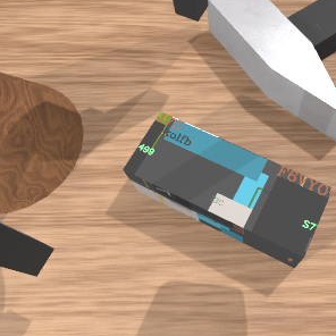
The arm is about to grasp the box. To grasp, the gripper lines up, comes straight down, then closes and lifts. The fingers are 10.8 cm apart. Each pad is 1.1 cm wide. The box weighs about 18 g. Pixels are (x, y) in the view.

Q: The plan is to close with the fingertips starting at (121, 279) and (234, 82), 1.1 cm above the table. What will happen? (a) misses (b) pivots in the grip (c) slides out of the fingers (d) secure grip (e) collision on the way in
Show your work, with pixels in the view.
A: Way in: clear.
The fingers overlap it by 1.7 cm from their tips.
Width at the pads: 3.1 cm
Once gripped, the pads press on it head-on.
Weight: about 18 g
Center of mass: (227, 189), 2.3 cm horizontally from the middle of where it's gripped
The pads can hold that.
Answer: d
